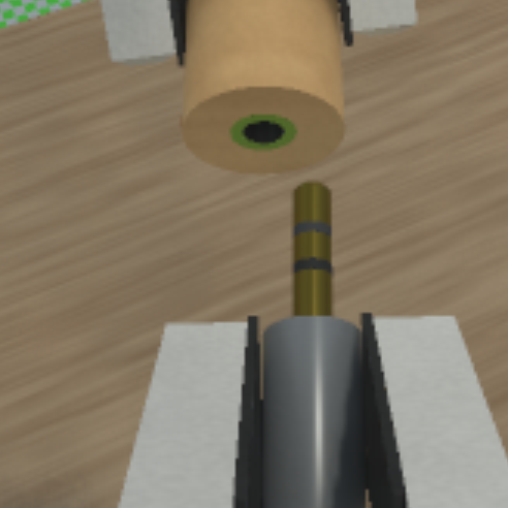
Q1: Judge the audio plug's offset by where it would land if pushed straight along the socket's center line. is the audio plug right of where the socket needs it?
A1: yes
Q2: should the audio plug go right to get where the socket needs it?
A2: no
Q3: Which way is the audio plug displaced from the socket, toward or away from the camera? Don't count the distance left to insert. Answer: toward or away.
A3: toward
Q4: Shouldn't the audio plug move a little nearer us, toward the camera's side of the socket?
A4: No
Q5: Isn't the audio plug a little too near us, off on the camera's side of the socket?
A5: Yes
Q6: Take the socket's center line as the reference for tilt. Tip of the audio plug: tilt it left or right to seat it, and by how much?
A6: Left by 2°
